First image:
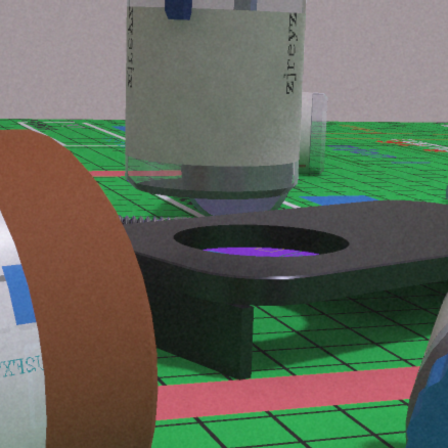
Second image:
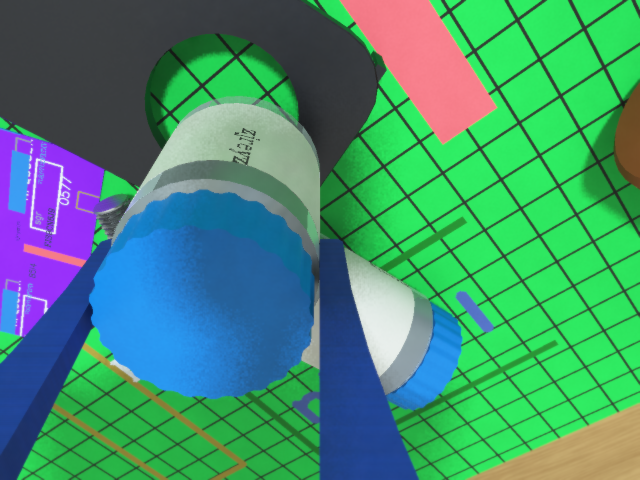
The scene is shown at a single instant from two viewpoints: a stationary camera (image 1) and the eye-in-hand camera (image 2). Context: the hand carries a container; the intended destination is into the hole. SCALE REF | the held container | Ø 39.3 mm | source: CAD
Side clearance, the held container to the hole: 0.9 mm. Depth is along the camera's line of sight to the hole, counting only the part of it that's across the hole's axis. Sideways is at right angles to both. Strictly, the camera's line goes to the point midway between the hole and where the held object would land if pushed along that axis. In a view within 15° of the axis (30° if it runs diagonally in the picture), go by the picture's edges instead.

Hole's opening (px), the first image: (261, 239)
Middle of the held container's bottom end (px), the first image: (211, 188)
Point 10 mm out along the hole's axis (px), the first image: (263, 196)
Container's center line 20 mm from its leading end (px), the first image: (213, 99)
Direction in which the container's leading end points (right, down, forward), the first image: [-0.04, 0.97, 0.23]
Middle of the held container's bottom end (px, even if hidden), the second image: (244, 167)
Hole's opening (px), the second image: (222, 113)
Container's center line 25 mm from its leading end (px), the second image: (231, 215)
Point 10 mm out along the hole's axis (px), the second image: (216, 126)
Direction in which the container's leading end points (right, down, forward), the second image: [0.00, -0.53, 0.85]
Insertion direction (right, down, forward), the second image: [0.00, -0.53, 0.85]
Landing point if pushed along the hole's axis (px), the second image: (249, 149)
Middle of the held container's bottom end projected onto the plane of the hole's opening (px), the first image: (209, 239)
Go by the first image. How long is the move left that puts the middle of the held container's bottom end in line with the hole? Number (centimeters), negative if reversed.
-1.2
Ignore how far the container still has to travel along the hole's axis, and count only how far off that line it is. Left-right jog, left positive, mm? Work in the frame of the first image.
-12 mm
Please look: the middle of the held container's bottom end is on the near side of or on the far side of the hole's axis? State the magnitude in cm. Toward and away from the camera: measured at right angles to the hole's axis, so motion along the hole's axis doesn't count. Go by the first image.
0.3 cm to the near side
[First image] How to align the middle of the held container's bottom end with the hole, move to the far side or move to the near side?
Far side
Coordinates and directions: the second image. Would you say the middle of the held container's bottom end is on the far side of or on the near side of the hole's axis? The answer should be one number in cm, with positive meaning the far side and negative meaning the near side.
0.7
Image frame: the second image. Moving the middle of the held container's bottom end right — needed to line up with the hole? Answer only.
No
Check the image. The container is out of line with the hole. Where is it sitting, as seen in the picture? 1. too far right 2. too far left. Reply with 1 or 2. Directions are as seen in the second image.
1
